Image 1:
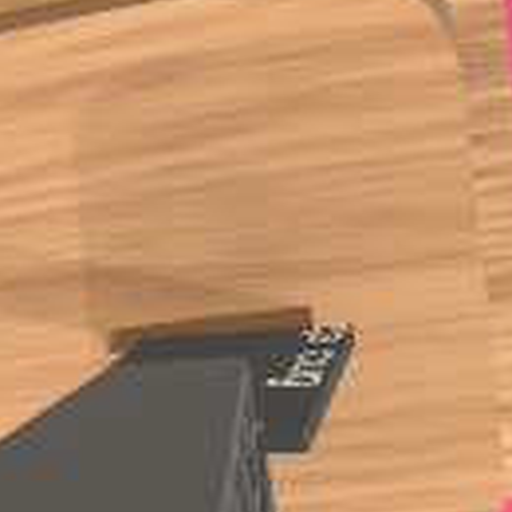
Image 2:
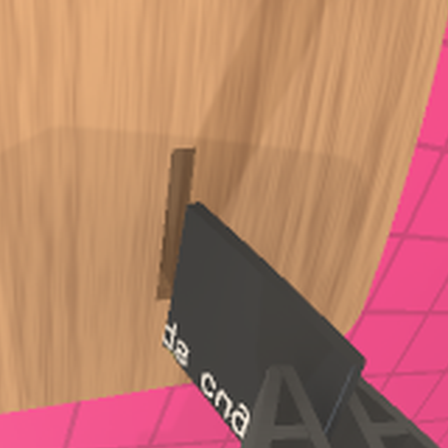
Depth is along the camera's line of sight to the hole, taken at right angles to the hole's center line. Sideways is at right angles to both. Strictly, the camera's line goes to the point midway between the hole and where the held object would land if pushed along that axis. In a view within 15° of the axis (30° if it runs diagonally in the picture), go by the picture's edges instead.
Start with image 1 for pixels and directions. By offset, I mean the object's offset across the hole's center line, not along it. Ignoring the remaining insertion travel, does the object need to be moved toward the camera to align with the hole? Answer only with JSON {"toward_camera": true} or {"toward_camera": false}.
{"toward_camera": false}
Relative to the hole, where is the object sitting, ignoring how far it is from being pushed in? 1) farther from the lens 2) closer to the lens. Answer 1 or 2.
2
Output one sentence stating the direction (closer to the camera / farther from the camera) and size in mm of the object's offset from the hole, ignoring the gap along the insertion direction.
The object is 2.9 mm closer to the camera.
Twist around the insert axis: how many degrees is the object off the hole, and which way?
3°, clockwise
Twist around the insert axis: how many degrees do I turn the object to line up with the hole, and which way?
3°, counterclockwise
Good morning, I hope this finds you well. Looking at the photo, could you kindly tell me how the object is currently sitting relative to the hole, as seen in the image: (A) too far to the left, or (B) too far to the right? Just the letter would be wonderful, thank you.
B
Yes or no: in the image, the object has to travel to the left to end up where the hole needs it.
Yes
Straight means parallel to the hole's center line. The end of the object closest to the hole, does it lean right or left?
It leans right.
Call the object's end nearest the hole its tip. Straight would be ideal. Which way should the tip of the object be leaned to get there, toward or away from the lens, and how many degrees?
Toward the lens, 10°
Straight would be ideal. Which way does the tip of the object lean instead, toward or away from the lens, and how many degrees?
Away from the lens, 10°
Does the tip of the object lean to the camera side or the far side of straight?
It leans to the far side, by 10°.
